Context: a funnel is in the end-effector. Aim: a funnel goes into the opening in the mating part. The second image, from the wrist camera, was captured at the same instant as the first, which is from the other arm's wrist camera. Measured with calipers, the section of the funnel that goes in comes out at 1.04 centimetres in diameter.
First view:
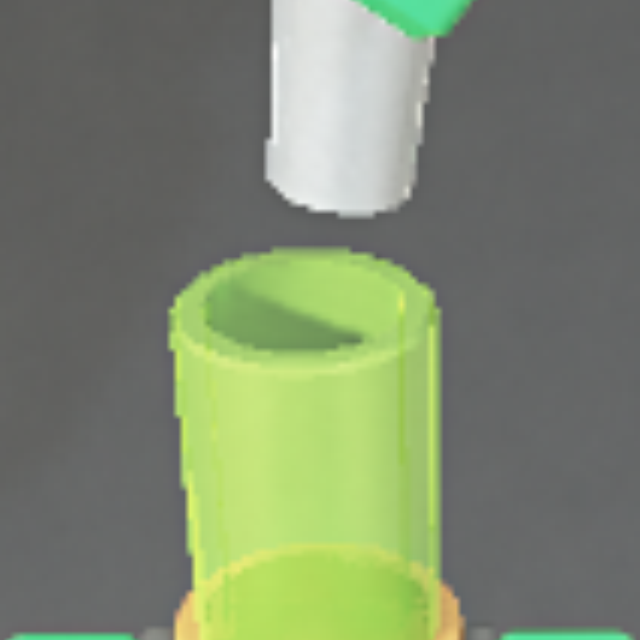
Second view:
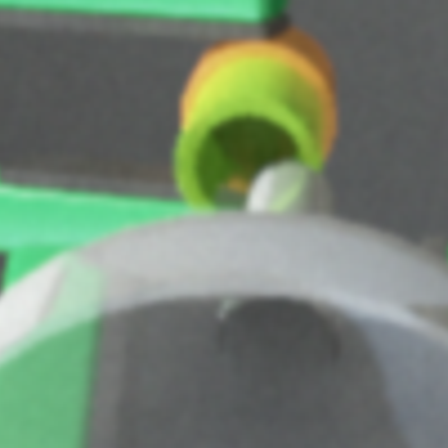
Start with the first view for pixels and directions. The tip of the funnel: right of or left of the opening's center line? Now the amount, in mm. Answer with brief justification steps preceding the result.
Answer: Leading end at x=340, y=181, opening at x=303, y=305
Gap along the axis ≈ 5.5 mm
Pushed straight in, it lands at x=343, y=267
Its miss has a component of 41.1 px right
Scale that way ≈ 16.98 px/mm
Offset = 41.1 / 16.98 = 2.4 mm
Answer: 2.4 mm right
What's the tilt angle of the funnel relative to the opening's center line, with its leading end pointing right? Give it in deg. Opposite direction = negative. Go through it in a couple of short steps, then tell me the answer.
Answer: Leading end at x=340, y=181
10 mm back along its center line: x=355, y=16
If it were straight, that would be at x=334, y=14
The difference has a component of 20.8 px right
At about 18.01 px/mm, that's 20.8 / 18.01 = 1.2 mm
Its back end leans asin(1.2 / 10) = 7° that way, so its leading end points left
Answer: -7
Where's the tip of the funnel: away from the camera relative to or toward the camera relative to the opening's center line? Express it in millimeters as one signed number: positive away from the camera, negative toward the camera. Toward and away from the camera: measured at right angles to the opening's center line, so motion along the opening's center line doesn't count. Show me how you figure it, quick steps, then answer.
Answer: The first view: leading end at x=340, y=181, opening at x=303, y=305
The second view: leading end at x=292, y=201, opening at x=248, y=167
Let g be the gap along the axis, d the offset away from the first view's camera, and s the offset to the right in the first view
s ≈ 2.4 mm
In the first view it looks 7.0 mm out along the axis: 0.89 g + 0.46 d - 0.01 s = 7.0
In the second view it looks 5.1 mm across the axis (right is positive): 0.96 d + 0.28 s = 5.1
Solving: g = 5.5 mm, d = 4.6 mm
Answer: 4.6
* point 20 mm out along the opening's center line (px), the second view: x=236, y=219
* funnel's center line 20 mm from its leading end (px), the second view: x=284, y=284
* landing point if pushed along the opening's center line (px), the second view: x=294, y=187
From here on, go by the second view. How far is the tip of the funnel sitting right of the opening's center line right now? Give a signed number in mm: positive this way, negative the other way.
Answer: 4.8
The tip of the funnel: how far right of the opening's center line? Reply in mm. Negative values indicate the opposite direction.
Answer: 4.8
